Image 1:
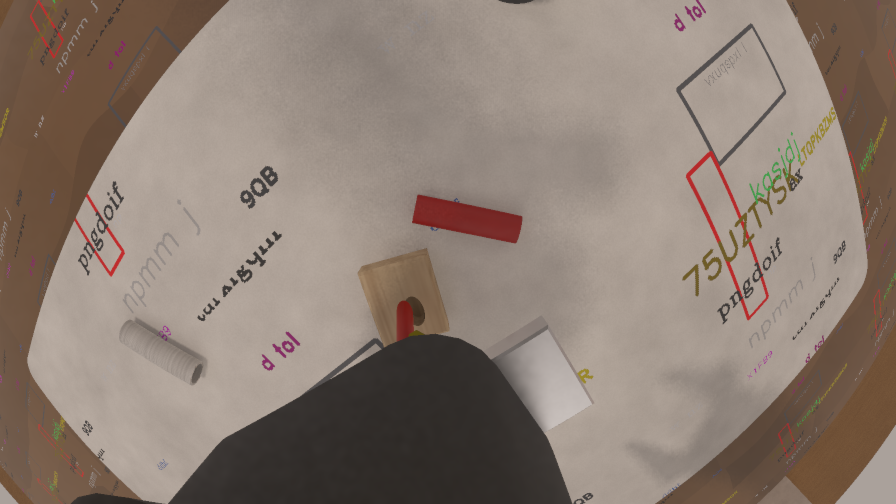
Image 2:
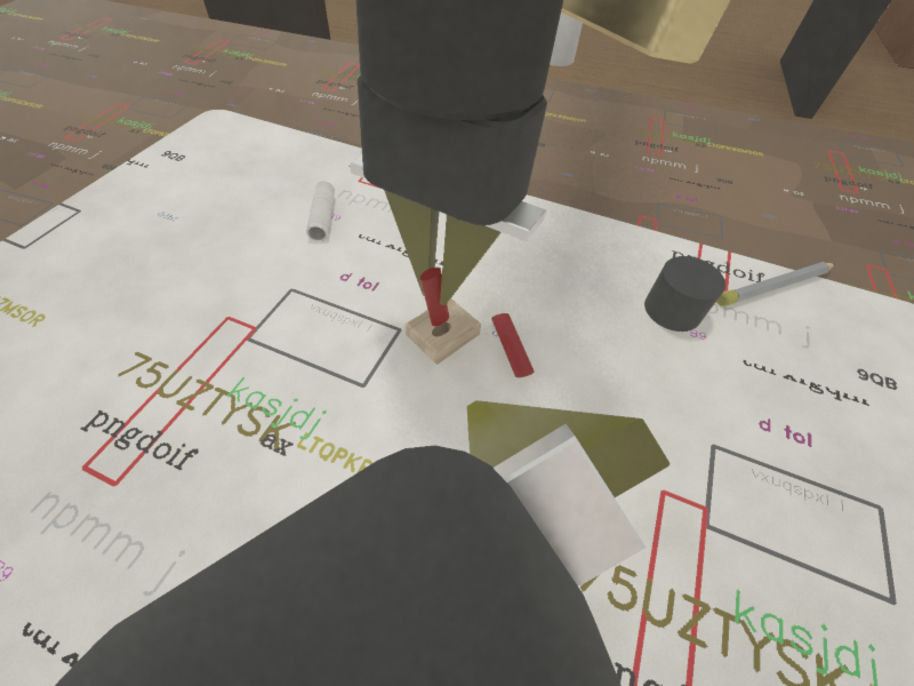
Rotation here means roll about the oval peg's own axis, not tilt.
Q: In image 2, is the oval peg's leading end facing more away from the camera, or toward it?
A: Away
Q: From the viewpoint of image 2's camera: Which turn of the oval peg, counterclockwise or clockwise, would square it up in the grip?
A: Counterclockwise
